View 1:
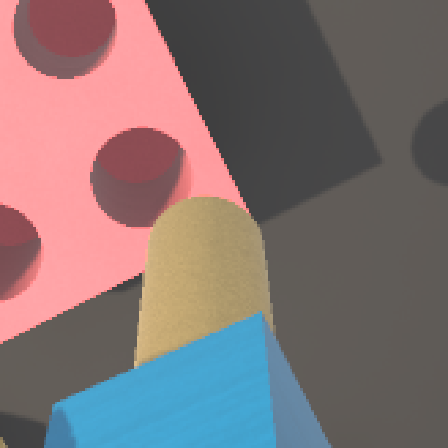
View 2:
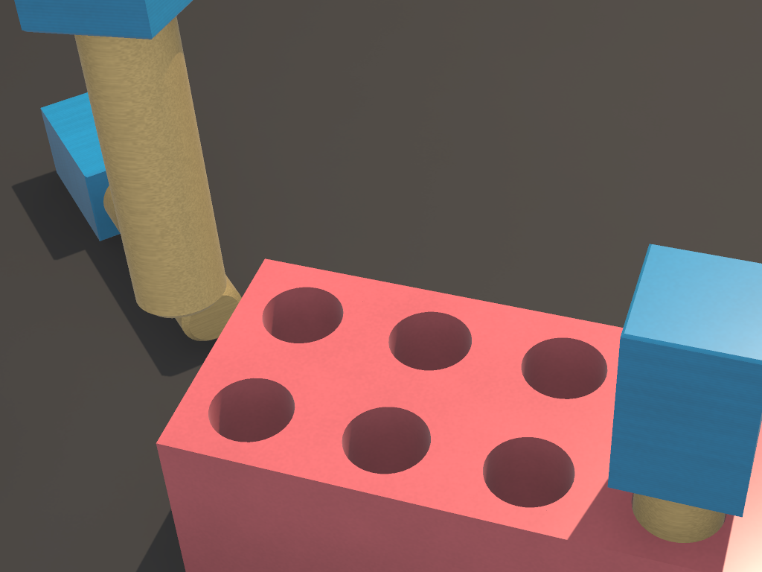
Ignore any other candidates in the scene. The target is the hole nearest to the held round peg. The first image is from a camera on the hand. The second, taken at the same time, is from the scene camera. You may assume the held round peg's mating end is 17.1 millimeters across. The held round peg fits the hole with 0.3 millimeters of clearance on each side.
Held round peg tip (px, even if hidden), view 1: (205, 247)
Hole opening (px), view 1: (141, 178)
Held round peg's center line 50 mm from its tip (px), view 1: (206, 412)
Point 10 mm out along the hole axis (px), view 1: (143, 188)
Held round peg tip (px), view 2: (182, 296)
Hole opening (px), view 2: (251, 409)
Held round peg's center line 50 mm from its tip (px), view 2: (130, 50)
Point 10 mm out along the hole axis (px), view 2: (246, 375)
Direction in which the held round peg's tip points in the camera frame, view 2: [0.10, 0.83, 0.56]
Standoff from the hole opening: 35 mm
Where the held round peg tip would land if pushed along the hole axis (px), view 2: (206, 421)
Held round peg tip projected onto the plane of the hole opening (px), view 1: (190, 201)
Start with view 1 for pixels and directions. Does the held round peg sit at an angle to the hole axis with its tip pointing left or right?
Right
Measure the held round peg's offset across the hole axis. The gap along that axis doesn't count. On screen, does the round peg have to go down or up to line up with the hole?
Up
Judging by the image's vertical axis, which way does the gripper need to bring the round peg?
Up
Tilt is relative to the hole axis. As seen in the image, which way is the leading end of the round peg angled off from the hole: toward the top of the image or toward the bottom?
top
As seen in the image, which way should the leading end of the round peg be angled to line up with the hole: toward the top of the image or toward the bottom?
bottom
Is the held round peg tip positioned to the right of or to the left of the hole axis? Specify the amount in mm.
Right, 8 mm
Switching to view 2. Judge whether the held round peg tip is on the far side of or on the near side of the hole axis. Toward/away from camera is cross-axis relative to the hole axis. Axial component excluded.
Near side
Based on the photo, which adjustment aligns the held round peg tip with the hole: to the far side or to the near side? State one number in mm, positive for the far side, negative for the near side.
1
